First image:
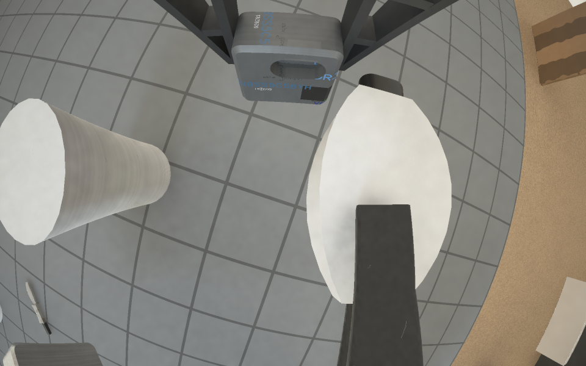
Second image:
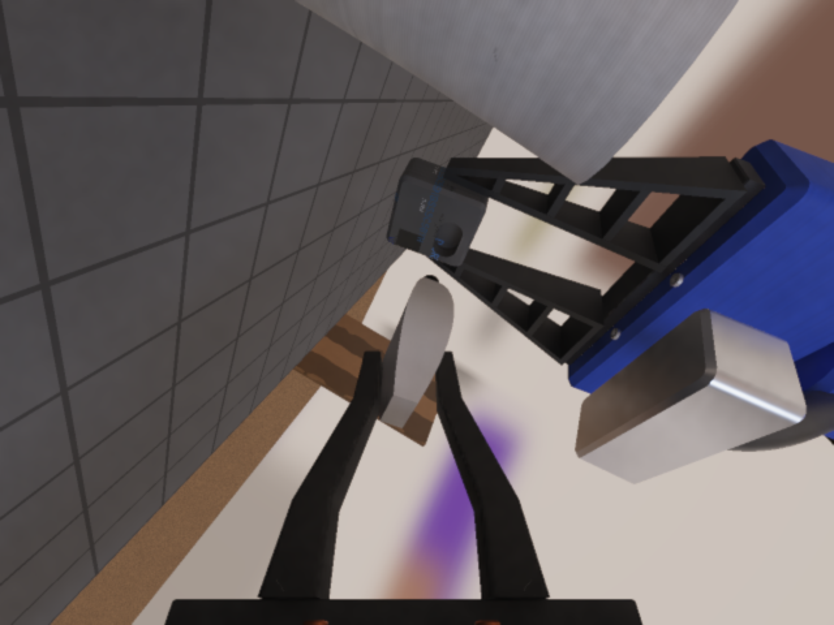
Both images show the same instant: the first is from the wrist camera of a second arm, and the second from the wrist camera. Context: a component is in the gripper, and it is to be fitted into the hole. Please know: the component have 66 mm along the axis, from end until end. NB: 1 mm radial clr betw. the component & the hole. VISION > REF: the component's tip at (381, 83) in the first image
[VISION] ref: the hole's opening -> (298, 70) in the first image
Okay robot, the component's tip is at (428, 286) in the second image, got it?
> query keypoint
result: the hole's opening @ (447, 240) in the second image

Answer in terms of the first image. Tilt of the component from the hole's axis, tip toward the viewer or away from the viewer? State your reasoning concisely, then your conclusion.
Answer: Tip at (381, 83)
30 mm back along its center line: (381, 171)
If it were straight, that would be at (387, 173)
The difference has a component of 2.0 px toward the viewer
At about 0.89 px/mm, that's 2.0 / 0.89 = 2.2 mm
Its back end leans asin(2.2 / 30) = 4° that way, so its tip points away from the viewer
Answer: away
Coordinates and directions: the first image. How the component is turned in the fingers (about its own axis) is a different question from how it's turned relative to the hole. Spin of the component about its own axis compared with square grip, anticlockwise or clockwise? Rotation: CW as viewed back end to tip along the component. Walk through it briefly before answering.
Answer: Across its tip, its midline runs from (360, 77) to (400, 88)
Square in the fingers, that would run from (359, 81) to (402, 85)
So it's rolled about 18° clockwise
Answer: clockwise
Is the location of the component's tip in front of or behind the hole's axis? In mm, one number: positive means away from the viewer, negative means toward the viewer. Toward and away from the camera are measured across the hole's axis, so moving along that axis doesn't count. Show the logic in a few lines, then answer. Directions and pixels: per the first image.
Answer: The first image: tip at (381, 83), hole at (298, 70)
The second image: tip at (428, 286), hole at (447, 240)
Let g be the gap along the axis, d the offset away from the first image's camera, and s the offset to the right in the first image
s ≈ 26.2 mm
In the first image it looks 1.9 mm out along the axis: 0.82 g + 0.56 d - 0.11 s = 1.9
In the second image it looks -1.9 mm across the axis (right is positive): -0.98 d + 0.2 s = -1.9
Solving: g = 0.9 mm, d = 7.3 mm
Answer: 7.3
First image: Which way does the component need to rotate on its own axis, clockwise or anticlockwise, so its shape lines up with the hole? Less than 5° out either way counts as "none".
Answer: none
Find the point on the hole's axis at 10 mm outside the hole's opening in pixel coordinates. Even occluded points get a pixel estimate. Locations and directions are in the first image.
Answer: (296, 97)
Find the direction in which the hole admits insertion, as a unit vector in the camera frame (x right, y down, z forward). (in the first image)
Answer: [0.04, -0.99, 0.15]
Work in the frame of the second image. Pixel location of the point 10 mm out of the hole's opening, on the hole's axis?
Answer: (442, 255)
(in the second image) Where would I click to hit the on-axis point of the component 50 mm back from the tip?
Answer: (407, 374)
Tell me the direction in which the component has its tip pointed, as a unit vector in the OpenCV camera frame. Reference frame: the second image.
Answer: [0.17, -0.68, 0.72]
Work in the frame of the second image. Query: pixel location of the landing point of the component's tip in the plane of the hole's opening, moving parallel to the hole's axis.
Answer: (428, 285)
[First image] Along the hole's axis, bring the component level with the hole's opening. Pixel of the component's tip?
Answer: (380, 80)
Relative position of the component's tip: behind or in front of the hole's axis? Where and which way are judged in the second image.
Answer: behind
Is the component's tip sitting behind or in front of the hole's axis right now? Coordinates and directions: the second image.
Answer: behind
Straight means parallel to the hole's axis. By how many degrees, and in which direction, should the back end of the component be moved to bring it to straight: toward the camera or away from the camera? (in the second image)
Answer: 5°, away from the camera
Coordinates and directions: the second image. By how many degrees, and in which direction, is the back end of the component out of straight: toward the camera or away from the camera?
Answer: 5°, toward the camera
